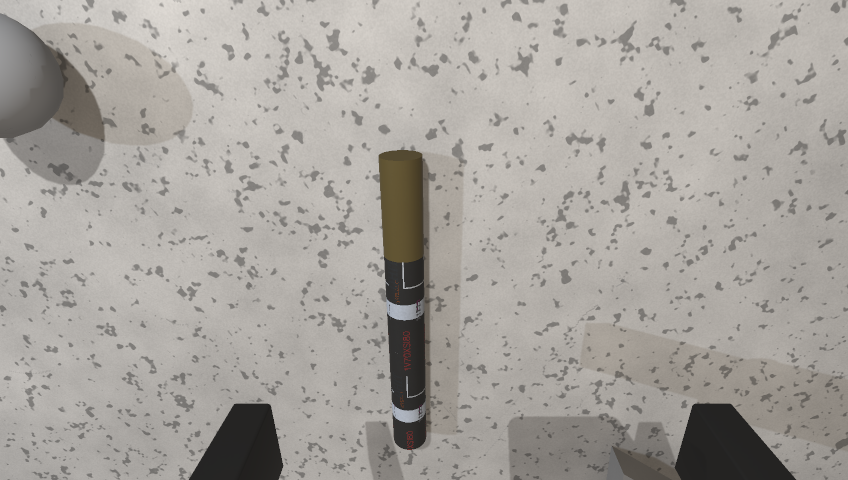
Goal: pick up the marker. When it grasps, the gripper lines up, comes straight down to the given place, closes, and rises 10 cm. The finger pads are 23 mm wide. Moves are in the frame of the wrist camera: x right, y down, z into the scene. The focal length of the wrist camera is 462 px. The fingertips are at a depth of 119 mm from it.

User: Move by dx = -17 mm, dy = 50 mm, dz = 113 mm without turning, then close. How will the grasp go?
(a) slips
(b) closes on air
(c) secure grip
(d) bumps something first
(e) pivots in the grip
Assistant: c

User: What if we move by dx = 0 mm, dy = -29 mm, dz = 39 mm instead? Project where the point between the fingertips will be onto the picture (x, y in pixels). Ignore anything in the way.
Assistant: (464, 302)

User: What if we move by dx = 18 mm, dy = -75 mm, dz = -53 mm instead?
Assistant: (646, 65)
